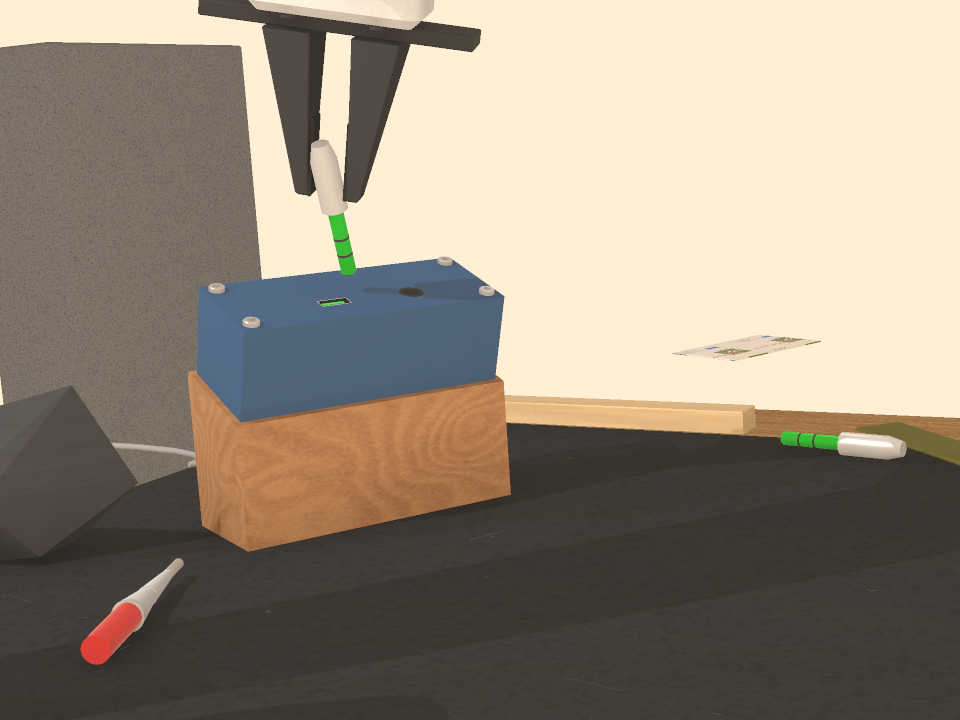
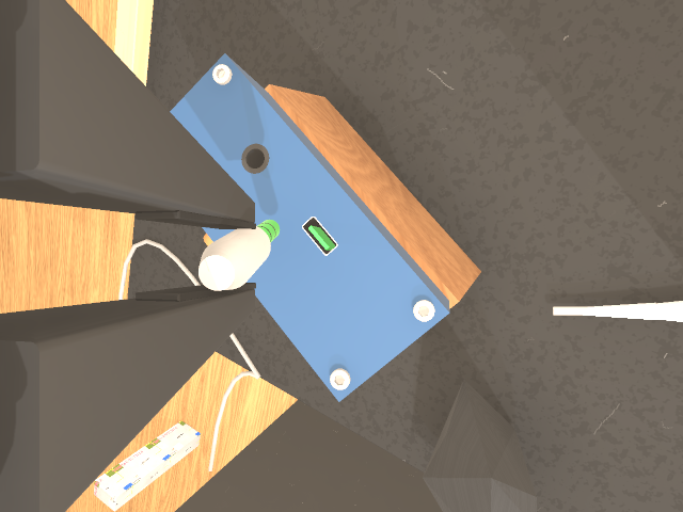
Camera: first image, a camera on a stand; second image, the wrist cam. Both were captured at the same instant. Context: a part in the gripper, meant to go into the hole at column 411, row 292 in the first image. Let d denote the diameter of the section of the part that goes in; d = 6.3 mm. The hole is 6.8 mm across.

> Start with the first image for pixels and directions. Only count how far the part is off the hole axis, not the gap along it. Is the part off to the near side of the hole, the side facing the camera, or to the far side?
near
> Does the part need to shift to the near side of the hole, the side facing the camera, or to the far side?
far
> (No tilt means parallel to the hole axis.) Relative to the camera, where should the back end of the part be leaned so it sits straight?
Away from the camera
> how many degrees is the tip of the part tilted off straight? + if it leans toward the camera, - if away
-10°
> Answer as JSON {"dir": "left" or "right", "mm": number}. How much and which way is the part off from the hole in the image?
{"dir": "left", "mm": 26}
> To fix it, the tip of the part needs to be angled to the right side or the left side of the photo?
It needs to be angled to the left side.
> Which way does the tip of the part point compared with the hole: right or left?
Right
